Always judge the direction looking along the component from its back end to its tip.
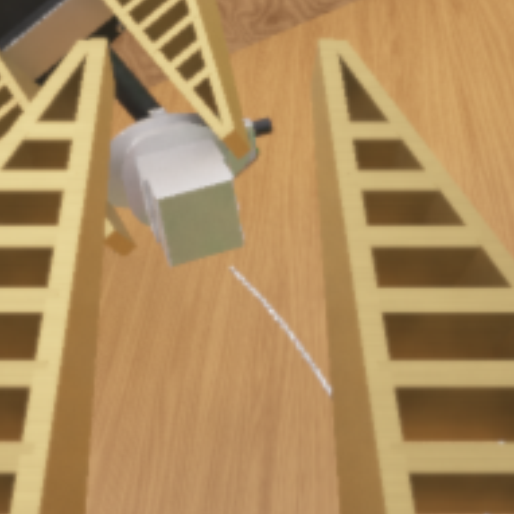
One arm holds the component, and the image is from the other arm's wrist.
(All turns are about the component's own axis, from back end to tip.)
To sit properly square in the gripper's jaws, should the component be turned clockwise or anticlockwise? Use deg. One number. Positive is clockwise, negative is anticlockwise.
27
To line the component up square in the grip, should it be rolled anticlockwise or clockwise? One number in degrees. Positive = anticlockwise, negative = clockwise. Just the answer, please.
-27
